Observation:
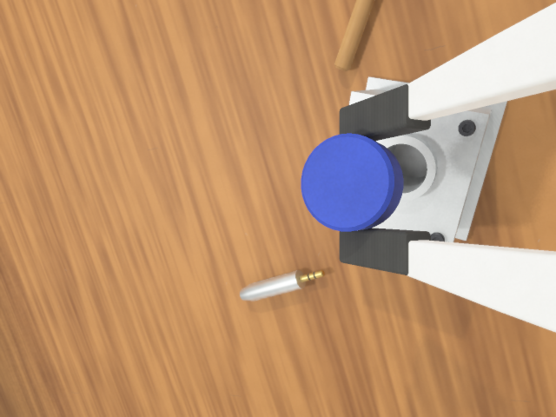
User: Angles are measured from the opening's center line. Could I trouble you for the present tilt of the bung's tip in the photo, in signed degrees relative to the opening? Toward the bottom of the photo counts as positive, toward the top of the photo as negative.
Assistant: +14°
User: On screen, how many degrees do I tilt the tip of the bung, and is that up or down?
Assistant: 14°, up
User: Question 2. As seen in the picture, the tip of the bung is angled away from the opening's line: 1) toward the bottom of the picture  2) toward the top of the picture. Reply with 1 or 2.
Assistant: 1
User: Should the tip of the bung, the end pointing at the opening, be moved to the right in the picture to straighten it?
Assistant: No
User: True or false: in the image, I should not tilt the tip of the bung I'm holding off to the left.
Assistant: False
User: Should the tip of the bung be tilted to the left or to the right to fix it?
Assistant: The tip should be tilted to the left.
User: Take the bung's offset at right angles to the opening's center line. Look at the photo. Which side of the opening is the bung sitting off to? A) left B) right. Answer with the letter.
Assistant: A
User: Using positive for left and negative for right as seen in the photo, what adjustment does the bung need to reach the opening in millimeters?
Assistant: -0.8 mm
